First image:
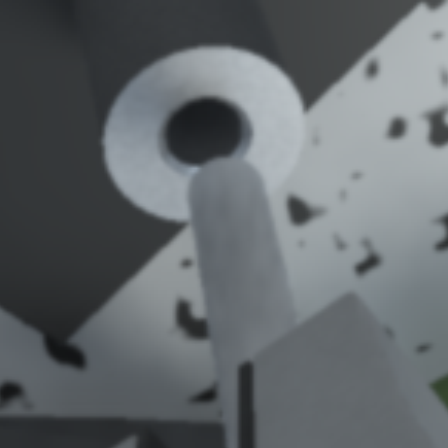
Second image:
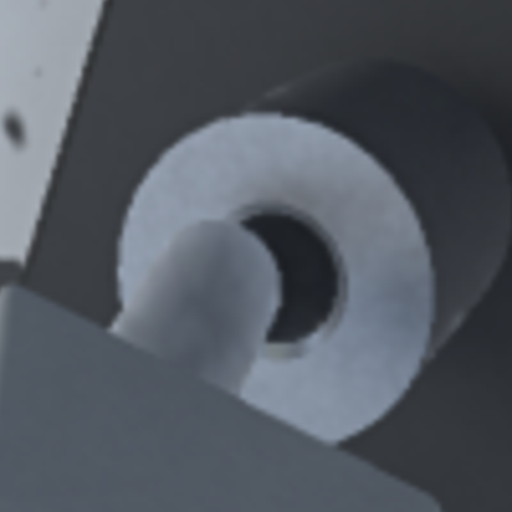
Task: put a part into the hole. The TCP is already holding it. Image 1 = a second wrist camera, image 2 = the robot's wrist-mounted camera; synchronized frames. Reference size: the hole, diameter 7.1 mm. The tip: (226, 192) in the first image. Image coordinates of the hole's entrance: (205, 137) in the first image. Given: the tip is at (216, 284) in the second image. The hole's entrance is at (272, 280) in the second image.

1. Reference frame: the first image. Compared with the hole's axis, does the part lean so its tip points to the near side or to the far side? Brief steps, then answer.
If it were straight, the part would be seen about 35° from end-on
It's seen about 28° from end-on
Its back end leans 35 - 28 = 7° to the near side, so its tip points to the far side
So: Far side
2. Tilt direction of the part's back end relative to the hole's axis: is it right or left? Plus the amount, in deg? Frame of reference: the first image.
Left, 3°
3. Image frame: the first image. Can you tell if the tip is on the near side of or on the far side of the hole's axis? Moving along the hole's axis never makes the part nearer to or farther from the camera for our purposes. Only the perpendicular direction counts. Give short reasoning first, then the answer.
The first image: tip at (226, 192), hole at (205, 137)
The second image: tip at (216, 284), hole at (272, 280)
Let g be the gap along the axis, d the offset away from the first image's camera, and s the offset to the right in the first image
s ≈ 0.3 mm
In the first image it looks 5.0 mm out along the axis: 0.55 g + 0.84 d = 5.0
In the second image it looks -1.6 mm across the axis (down is positive): -1.0 d + 0.02 s = -1.6
Solving: g = 6.6 mm, d = 1.6 mm
So: Far side
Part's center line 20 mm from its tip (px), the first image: (251, 313)
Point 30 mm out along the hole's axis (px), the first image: (270, 352)
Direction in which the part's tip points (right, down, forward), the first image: [-0.09, -0.53, 0.85]
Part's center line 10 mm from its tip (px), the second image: (184, 344)
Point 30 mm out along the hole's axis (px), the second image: (96, 423)
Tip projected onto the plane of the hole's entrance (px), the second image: (249, 260)
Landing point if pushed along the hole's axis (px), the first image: (213, 151)
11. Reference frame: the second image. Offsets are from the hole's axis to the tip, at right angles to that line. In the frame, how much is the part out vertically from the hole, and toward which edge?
1.0 mm, toward the top edge
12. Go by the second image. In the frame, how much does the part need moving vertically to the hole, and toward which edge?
1.0 mm, toward the bottom edge
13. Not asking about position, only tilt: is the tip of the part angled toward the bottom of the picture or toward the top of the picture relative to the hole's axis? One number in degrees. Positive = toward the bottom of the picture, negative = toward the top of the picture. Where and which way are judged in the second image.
-4
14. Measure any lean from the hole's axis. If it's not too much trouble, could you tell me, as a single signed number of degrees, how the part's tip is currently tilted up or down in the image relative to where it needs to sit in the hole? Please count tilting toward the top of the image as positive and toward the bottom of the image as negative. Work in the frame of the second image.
+4°
